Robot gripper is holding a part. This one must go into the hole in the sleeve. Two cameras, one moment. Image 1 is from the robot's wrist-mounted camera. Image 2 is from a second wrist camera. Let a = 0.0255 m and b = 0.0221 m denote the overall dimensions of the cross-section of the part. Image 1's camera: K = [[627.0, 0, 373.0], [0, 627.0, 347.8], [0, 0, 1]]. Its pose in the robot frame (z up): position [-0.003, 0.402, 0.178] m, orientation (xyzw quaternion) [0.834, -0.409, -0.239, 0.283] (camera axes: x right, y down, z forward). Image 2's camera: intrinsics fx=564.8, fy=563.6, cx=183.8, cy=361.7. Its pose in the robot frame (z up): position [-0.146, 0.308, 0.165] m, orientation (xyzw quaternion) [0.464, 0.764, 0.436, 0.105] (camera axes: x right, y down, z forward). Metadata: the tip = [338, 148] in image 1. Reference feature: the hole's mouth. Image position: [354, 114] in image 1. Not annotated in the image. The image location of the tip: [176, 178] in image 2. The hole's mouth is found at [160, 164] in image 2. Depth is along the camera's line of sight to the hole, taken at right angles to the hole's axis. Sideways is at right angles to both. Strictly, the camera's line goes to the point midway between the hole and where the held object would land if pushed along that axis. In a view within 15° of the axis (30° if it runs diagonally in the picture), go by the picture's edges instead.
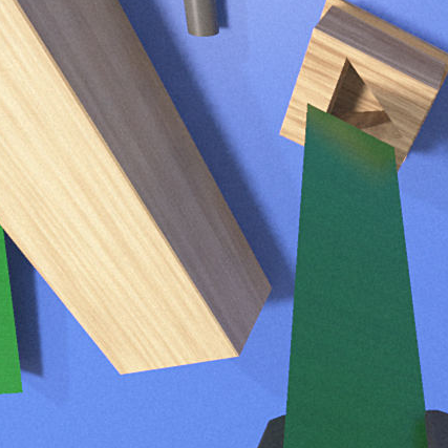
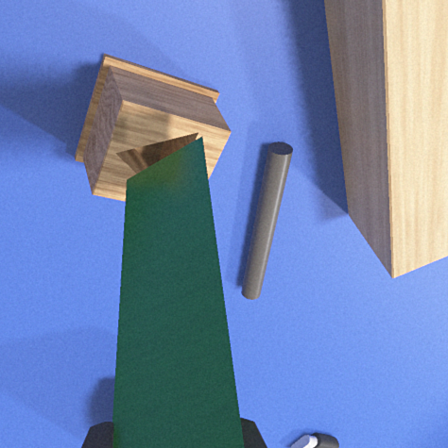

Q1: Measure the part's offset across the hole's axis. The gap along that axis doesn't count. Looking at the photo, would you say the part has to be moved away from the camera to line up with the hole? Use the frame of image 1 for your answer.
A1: No

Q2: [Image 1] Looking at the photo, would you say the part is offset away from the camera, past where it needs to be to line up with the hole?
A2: Yes

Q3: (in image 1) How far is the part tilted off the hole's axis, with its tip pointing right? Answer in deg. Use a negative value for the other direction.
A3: -12.7

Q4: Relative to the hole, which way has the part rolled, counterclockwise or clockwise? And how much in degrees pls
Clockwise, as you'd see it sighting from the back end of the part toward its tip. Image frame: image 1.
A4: counterclockwise, 22.7 deg

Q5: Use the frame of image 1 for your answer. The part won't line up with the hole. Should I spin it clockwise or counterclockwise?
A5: Spin it 22.7° clockwise.

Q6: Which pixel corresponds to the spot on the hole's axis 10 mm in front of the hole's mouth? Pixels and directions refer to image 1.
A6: [347, 129]

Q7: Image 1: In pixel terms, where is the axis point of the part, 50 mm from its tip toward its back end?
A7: [339, 270]

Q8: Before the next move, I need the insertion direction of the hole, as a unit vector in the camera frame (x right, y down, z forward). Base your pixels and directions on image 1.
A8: [0.17, -0.67, 0.73]

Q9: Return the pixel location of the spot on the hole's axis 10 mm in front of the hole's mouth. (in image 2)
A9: [168, 182]

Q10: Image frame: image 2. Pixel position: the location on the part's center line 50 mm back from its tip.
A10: [183, 287]

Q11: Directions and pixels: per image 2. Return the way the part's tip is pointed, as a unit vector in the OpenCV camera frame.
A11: [-0.04, -0.73, 0.68]

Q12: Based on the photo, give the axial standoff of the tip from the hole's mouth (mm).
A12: 13.9 mm

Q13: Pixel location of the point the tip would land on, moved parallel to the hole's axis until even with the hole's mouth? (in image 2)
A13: [166, 152]

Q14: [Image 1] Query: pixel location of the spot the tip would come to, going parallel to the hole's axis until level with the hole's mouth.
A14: [349, 126]
